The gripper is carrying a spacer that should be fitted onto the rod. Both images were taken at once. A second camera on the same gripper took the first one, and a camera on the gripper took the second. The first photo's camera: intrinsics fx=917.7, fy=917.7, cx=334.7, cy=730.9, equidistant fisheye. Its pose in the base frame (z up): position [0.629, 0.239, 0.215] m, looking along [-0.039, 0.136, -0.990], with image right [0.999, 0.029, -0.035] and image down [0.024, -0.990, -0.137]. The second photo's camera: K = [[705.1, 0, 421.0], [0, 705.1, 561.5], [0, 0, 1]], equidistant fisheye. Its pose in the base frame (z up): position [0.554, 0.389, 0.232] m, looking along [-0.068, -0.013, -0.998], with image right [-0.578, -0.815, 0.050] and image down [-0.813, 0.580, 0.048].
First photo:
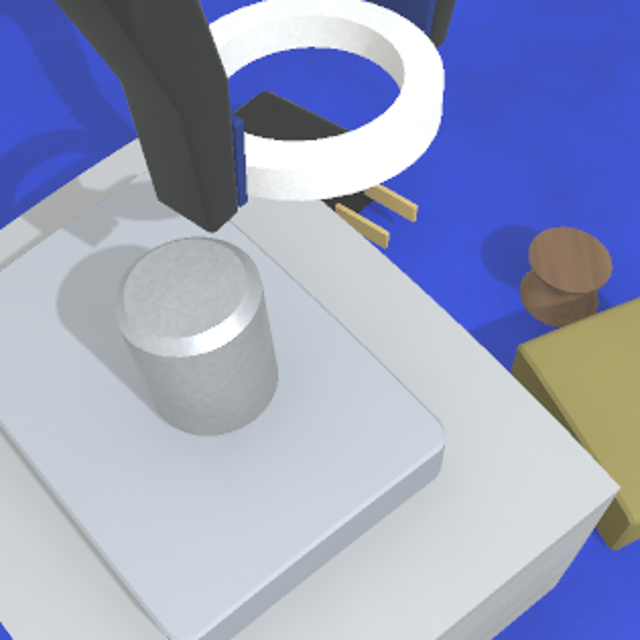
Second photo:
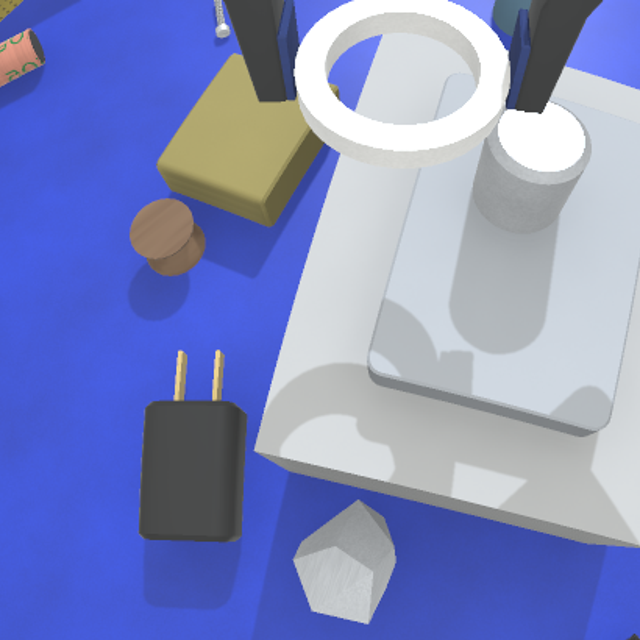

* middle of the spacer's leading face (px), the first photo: (306, 105)
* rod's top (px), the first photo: (184, 286)
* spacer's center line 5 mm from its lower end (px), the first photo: (304, 81)
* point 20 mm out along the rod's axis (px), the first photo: (156, 199)
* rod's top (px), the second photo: (542, 134)
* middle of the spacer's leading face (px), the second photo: (401, 85)
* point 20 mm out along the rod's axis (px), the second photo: (564, 81)
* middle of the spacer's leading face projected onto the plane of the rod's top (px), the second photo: (399, 124)
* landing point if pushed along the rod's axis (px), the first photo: (312, 168)
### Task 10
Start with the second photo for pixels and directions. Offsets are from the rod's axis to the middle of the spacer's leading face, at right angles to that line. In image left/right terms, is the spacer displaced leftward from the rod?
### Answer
Yes
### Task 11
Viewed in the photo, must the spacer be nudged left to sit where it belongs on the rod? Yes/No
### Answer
No
